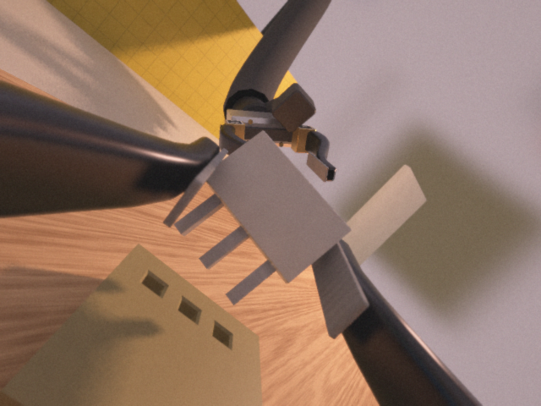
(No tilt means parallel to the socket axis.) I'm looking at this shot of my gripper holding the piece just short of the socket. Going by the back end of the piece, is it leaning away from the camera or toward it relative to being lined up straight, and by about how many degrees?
Away from the camera, 16°
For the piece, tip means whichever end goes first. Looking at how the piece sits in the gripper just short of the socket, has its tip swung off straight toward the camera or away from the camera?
Its tip has swung 16° toward the camera.
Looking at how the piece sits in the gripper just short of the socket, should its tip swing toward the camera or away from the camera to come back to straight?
Its tip should swing 16° away from the camera.
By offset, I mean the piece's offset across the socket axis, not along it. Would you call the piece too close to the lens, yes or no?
No
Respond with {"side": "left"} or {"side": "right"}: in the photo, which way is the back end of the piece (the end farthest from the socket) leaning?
{"side": "right"}
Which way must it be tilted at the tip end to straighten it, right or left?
right
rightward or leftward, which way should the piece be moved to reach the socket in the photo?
rightward
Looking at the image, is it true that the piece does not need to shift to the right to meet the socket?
No
